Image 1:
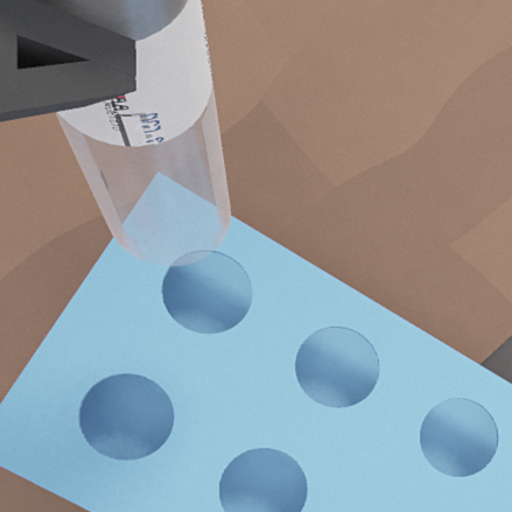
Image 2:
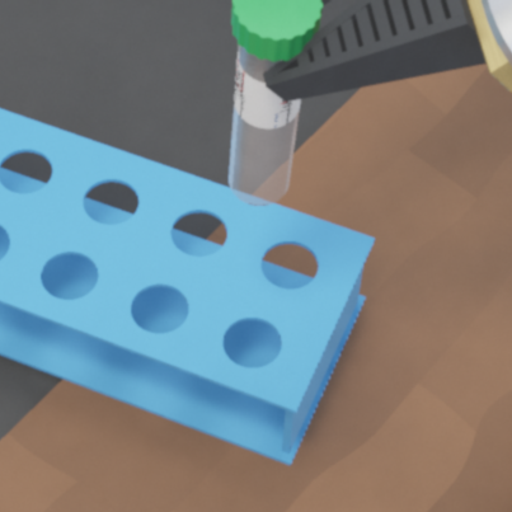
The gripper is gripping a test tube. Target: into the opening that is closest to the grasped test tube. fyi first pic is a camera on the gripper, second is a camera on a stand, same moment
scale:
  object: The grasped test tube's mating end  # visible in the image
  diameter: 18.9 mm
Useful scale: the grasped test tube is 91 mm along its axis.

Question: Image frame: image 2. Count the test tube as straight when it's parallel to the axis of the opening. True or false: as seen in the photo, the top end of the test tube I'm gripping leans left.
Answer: False
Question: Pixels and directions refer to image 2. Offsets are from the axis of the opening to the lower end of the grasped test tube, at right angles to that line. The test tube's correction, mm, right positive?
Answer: 0.7 mm
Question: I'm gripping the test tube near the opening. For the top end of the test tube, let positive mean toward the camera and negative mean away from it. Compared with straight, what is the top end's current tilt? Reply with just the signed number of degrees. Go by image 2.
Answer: 5
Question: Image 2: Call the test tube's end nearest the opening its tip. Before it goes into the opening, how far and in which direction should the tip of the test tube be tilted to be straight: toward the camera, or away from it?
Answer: 5° toward the camera
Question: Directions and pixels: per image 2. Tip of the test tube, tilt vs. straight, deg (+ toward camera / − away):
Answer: -5°
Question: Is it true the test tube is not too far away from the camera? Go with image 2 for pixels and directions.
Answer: No
